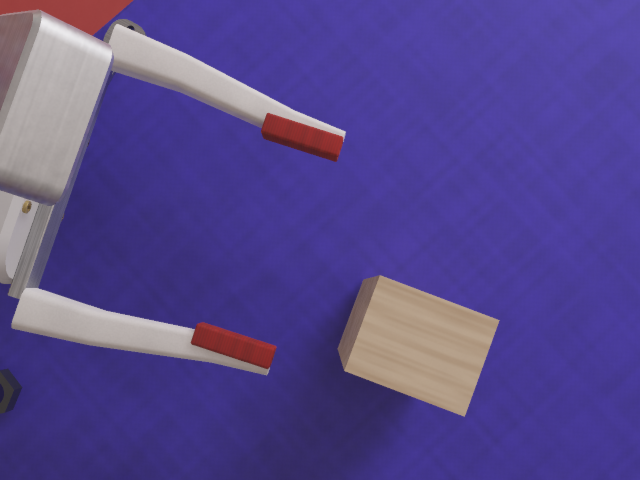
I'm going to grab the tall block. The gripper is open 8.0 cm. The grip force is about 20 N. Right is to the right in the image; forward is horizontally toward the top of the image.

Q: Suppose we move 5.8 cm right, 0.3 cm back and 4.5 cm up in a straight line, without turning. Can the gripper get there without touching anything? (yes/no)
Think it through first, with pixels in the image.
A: Path of the gripper's tip: [306, 252] to [472, 255]
Height above the table: 5.3 cm to 9.8 cm
After 3.4 cm, a finger hits the tall block at [342, 365].
Answer: no
